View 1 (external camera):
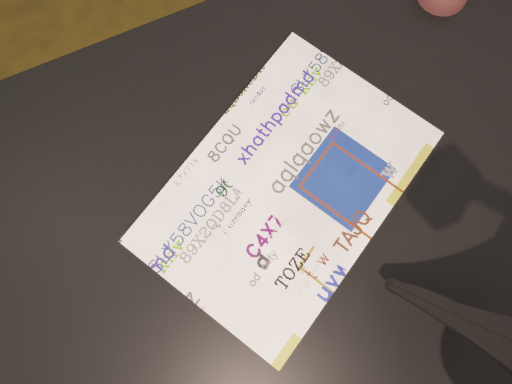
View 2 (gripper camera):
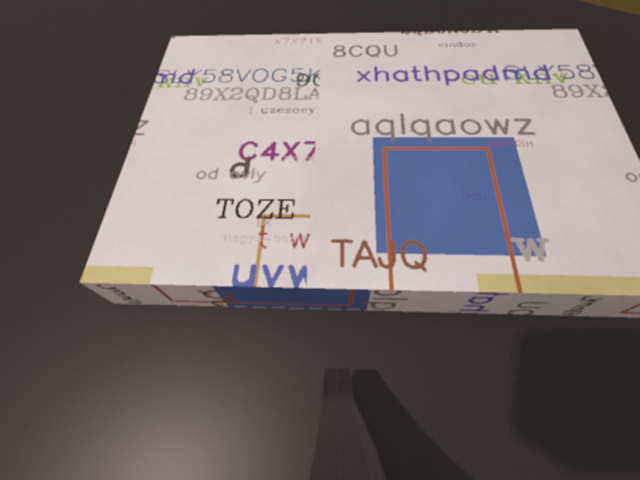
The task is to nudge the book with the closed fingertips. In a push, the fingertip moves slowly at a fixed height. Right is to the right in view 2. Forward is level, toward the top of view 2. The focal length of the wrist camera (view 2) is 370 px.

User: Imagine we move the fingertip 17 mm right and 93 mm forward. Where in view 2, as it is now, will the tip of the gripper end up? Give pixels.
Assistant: (369, 158)

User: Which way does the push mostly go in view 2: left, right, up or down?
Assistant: up

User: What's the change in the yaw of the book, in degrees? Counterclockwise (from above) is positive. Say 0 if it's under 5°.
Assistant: 0

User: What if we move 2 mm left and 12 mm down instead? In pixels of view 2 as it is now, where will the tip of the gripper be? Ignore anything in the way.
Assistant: (331, 381)
